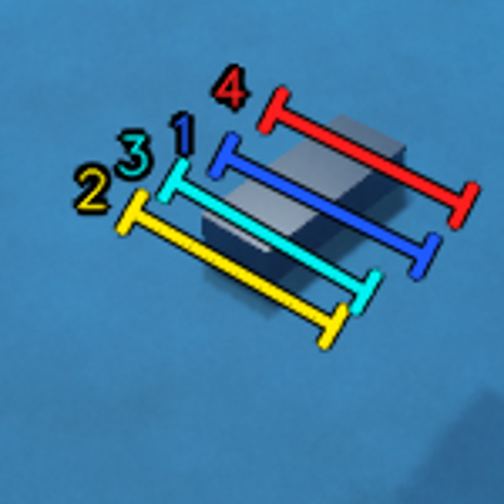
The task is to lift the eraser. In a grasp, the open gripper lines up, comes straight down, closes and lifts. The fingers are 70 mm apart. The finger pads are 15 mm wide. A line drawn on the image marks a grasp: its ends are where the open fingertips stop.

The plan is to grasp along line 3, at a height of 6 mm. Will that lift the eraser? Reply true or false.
true
